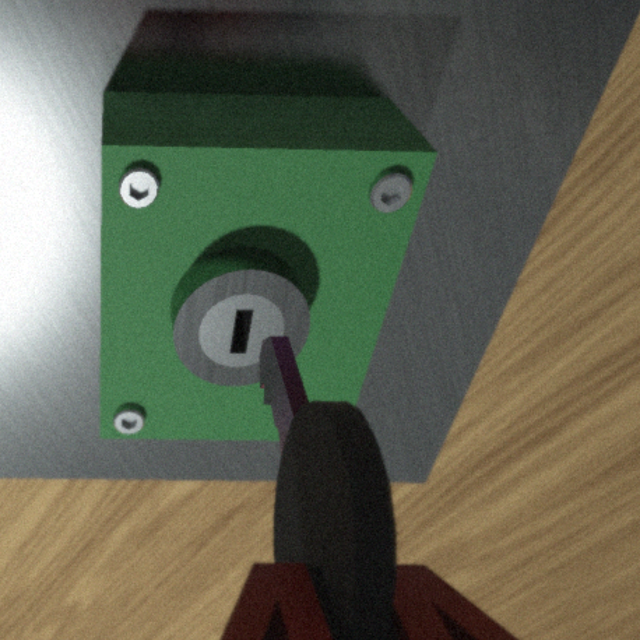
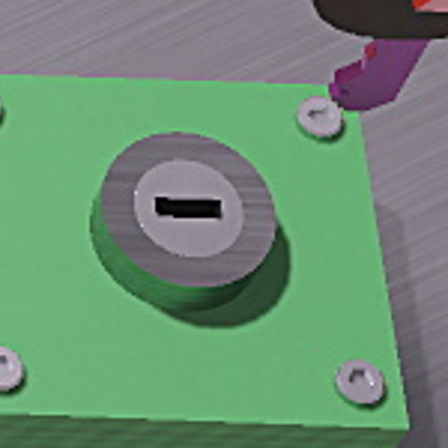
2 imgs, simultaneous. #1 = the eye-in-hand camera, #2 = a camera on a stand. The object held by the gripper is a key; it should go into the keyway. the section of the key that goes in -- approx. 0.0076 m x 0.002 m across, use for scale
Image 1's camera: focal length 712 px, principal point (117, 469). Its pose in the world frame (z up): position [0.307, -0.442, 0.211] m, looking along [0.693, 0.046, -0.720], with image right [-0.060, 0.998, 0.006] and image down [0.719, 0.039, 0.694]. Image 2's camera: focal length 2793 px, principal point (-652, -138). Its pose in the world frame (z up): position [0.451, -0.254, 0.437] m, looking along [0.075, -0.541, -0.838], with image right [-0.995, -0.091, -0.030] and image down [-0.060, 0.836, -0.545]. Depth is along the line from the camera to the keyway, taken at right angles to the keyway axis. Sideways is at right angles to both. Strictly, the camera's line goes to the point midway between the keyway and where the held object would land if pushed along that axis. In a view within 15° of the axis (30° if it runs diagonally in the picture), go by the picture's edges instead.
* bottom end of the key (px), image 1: (269, 348)
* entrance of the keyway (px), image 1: (241, 332)
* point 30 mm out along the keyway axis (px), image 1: (271, 460)
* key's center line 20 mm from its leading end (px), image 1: (301, 463)
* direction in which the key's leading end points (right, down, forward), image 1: [-0.01, -0.69, 0.72]
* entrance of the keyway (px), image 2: (188, 208)
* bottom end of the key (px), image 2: (353, 104)
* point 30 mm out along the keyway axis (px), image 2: (244, 95)
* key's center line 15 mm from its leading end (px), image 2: (389, 42)
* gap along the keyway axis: 25.3 mm
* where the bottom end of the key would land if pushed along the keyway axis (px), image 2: (299, 198)
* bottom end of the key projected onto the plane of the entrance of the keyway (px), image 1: (241, 249)
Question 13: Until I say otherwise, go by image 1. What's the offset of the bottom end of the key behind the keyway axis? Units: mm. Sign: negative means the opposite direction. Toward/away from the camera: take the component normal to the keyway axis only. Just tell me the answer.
-13.9
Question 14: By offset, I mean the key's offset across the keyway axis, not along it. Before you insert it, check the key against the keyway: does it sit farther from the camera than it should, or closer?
Closer
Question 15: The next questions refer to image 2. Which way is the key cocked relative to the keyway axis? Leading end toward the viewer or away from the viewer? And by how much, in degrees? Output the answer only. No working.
0°
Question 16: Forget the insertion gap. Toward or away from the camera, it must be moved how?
Toward the camera
